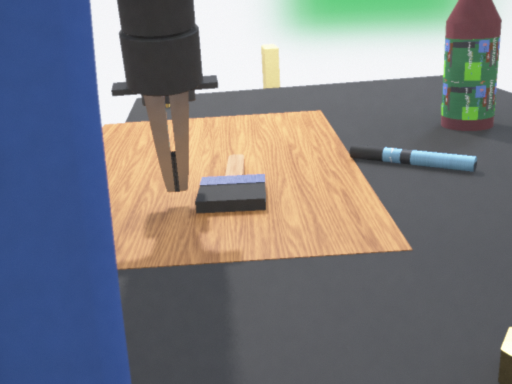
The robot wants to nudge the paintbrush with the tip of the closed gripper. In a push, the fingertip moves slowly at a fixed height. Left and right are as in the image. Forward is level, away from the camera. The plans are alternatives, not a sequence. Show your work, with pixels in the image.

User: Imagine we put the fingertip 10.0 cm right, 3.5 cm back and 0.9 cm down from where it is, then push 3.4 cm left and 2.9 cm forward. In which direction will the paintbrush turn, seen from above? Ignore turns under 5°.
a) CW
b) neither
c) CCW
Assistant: Center of mass: [233, 185]
Path: [281, 205] to [245, 196]
Looking along the push, its line passes 1.9 cm left of the center of mass.
Pushing on the left turns it clockwise.
Answer: a

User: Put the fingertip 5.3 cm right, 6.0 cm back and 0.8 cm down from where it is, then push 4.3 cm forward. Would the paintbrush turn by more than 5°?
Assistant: Center of mass: [233, 185]
Path: [229, 216] to [231, 199]
The line of the push goes through the center of mass.
That leaves almost no lever to turn it.
Answer: No

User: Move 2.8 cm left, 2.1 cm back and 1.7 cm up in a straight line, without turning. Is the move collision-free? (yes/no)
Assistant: Path of the gripper's tip: [177, 189] to [142, 180]
Height above the table: 1.5 cm to 3.3 cm
Nothing is in the way.
Answer: yes
